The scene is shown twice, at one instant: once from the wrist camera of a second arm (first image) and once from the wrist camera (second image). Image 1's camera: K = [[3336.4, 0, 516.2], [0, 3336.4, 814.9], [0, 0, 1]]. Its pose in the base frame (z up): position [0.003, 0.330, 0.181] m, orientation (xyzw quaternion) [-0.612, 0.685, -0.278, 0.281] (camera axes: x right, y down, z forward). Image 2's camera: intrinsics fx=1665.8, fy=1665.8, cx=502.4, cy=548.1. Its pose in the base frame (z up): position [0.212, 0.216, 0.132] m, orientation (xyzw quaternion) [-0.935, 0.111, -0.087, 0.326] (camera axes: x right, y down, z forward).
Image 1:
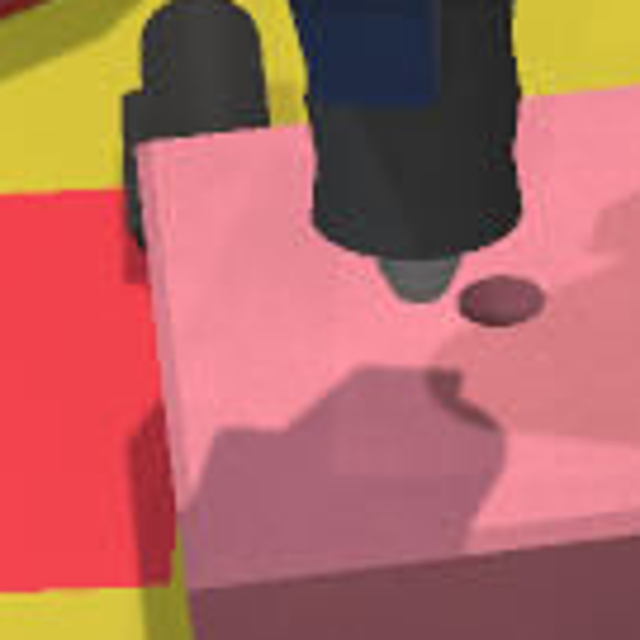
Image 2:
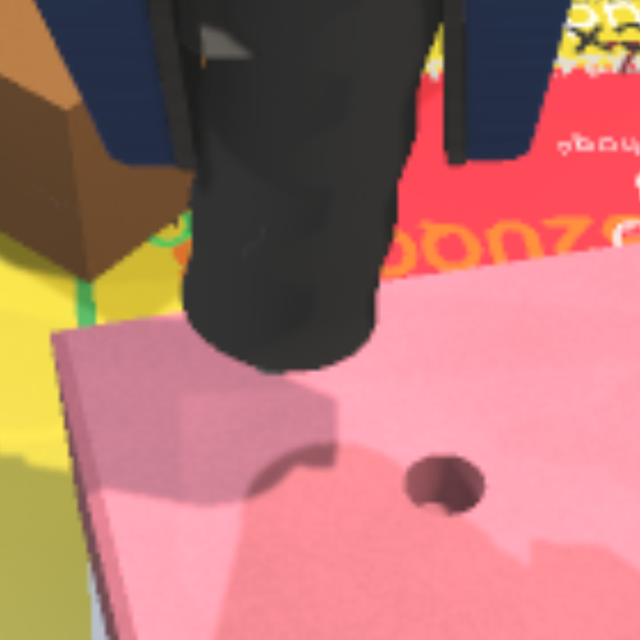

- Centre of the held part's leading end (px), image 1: [420, 291]
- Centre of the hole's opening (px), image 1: [500, 301]
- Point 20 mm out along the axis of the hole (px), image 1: [489, 101]
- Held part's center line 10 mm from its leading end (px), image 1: [416, 179]
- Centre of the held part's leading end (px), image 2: [271, 358]
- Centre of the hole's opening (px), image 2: [444, 484]
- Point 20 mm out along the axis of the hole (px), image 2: [459, 330]
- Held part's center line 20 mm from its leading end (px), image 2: [297, 185]
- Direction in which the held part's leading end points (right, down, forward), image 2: [-0.21, 0.61, 0.76]
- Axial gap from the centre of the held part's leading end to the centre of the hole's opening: 12 mm
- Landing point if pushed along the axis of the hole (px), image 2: [273, 449]
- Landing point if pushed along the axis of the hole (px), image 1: [429, 411]
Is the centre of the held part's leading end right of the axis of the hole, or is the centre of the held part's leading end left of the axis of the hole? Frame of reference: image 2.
Left
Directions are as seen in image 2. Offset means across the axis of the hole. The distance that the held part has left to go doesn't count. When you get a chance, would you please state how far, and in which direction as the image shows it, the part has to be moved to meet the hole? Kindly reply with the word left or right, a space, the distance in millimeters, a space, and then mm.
right 16 mm
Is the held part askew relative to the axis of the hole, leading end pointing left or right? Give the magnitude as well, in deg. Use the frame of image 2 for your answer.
7.0 degrees left
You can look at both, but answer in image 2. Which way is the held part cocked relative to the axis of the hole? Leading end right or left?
Left
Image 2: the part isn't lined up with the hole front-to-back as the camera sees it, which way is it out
back, away from the camera
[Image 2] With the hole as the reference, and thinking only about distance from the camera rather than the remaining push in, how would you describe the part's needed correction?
Closer to the camera
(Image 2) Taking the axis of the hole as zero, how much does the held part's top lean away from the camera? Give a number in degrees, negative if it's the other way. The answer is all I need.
-0.5
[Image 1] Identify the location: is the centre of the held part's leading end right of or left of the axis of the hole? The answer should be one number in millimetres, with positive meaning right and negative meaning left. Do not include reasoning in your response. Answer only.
-7
